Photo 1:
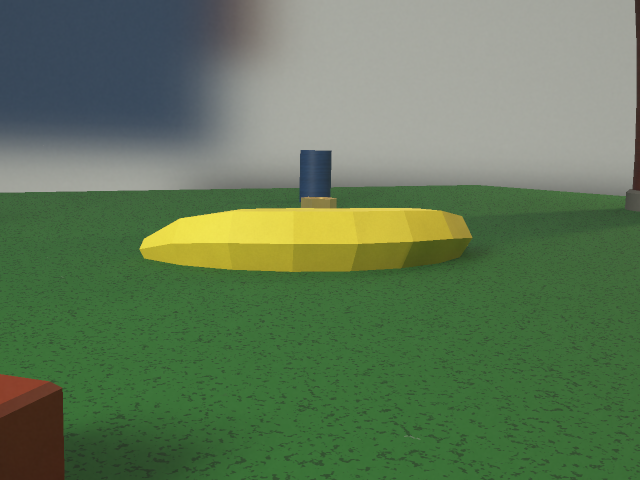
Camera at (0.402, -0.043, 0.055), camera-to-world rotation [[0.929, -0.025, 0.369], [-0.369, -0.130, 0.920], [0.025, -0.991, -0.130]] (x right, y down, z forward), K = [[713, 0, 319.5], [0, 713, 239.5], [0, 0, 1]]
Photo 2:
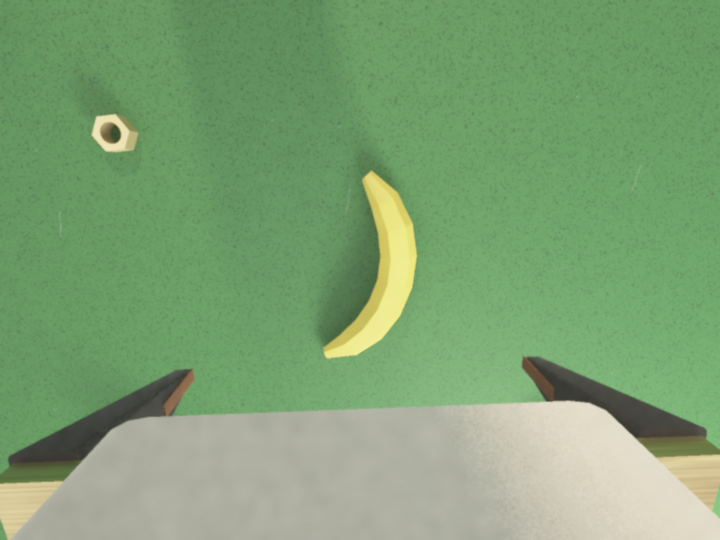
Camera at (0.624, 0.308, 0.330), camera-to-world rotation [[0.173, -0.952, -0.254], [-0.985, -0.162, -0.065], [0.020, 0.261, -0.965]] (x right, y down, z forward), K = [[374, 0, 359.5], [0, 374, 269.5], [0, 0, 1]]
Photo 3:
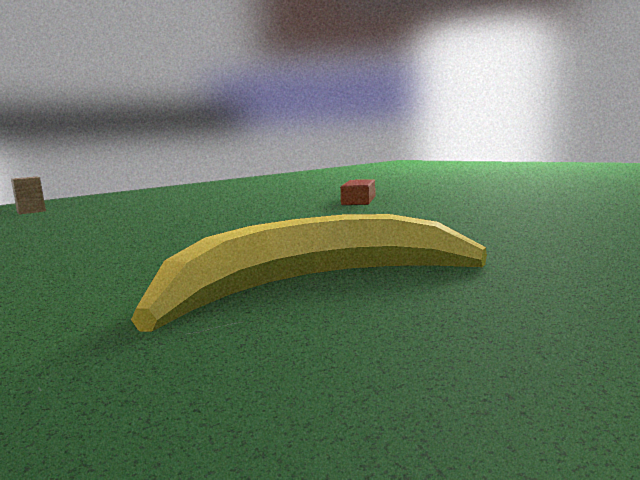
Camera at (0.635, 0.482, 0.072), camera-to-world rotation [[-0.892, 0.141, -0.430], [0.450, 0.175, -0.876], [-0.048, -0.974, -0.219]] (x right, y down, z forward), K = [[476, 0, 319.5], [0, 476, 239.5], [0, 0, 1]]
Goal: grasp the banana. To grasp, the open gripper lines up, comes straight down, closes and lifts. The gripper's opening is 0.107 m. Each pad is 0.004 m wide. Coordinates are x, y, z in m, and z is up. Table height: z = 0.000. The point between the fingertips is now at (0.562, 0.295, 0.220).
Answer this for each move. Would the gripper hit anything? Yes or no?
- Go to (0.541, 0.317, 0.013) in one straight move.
Yes
